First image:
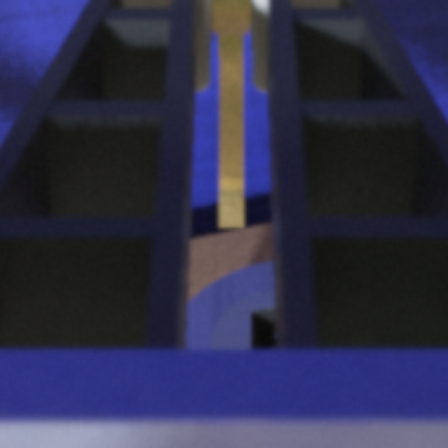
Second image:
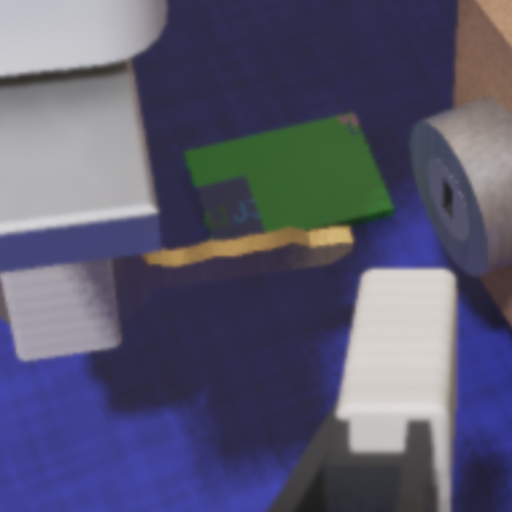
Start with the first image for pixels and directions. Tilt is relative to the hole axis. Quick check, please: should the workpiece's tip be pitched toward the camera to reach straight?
Yes

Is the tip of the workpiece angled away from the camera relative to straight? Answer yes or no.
yes

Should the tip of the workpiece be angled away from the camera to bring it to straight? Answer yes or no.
no

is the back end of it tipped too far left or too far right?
right
